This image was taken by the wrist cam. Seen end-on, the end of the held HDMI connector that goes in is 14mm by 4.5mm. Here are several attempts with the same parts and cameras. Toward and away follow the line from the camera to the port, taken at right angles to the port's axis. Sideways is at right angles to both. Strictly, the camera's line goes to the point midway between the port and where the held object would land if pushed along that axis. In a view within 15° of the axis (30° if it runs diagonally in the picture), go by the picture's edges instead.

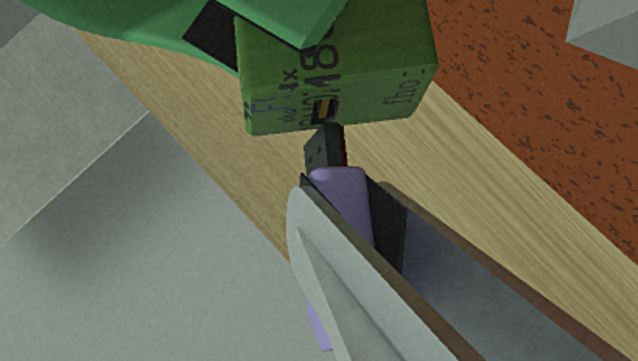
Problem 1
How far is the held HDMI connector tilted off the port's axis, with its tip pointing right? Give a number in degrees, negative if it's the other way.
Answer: 2.2
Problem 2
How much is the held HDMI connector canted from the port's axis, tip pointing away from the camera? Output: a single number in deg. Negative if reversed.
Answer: 0.0
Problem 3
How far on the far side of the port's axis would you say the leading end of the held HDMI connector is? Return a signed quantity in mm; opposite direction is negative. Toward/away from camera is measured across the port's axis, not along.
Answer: 5
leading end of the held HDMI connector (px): (324, 133)
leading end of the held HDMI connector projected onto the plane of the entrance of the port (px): (322, 120)

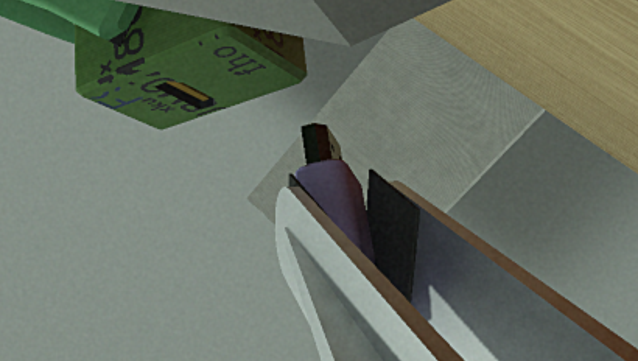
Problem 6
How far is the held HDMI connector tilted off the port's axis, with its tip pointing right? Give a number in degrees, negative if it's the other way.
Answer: -1.2
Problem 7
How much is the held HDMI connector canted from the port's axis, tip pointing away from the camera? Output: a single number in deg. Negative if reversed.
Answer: 7.3
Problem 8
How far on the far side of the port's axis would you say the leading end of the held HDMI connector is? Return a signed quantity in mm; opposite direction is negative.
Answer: 25
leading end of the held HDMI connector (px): (322, 137)
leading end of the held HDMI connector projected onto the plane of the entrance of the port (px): (321, 131)

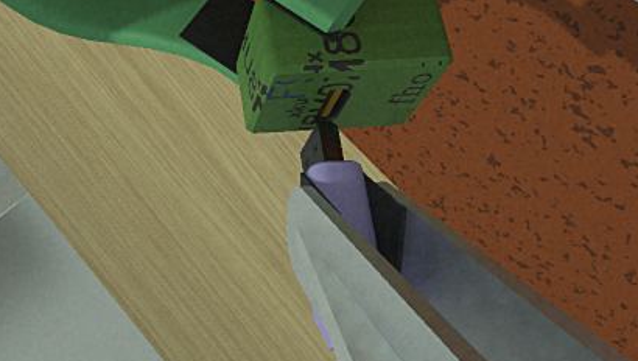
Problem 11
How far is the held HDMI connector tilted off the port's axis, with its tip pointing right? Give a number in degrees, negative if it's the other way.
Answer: 0.9
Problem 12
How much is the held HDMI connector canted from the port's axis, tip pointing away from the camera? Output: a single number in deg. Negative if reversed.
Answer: 1.0
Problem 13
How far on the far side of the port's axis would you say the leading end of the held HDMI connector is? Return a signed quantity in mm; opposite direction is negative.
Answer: 6
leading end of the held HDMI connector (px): (319, 136)
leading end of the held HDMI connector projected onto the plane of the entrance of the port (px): (316, 123)

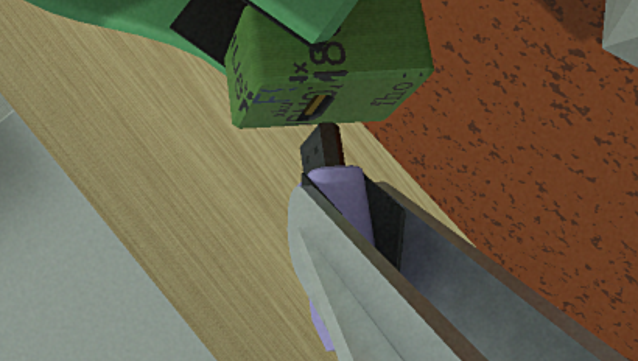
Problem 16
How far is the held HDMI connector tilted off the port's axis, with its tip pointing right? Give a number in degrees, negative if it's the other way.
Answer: 0.0
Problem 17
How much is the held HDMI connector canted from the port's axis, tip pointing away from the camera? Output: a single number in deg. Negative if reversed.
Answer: 0.0
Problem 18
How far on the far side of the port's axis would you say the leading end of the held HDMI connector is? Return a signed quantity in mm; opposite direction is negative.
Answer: 0
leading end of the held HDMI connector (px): (320, 133)
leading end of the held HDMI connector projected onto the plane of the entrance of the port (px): (316, 108)

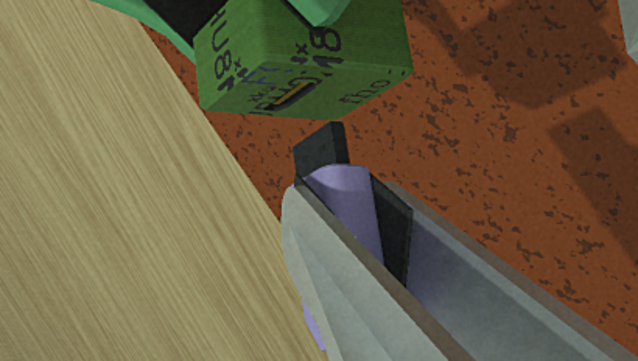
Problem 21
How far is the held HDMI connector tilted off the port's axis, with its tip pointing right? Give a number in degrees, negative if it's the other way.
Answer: 0.2
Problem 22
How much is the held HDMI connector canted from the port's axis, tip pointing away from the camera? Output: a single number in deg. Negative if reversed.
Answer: 1.3
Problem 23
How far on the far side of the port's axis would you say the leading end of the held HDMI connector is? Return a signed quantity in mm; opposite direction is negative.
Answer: 5
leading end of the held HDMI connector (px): (320, 134)
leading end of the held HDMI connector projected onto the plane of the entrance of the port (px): (315, 102)

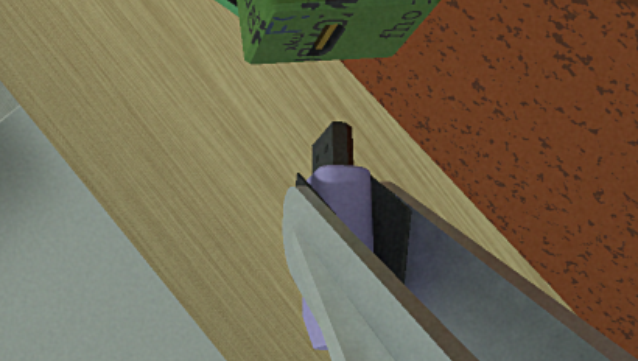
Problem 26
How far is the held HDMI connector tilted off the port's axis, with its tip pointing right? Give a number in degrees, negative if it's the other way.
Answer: 6.5
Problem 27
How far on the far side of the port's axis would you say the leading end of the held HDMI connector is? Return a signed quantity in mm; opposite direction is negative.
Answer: -1
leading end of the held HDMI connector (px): (332, 133)
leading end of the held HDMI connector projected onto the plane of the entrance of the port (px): (318, 40)

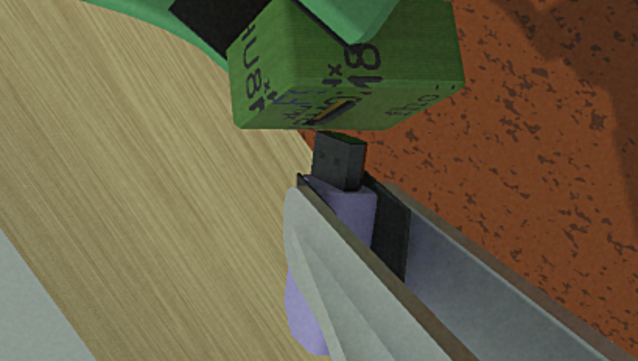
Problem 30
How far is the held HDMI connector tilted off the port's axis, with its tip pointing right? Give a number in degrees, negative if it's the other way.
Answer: 14.2
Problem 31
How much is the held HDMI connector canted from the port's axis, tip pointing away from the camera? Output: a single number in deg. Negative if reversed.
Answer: -23.2
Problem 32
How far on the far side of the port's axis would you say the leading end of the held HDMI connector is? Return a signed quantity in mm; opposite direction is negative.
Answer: 5
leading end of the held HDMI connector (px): (343, 136)
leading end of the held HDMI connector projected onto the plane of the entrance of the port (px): (341, 118)
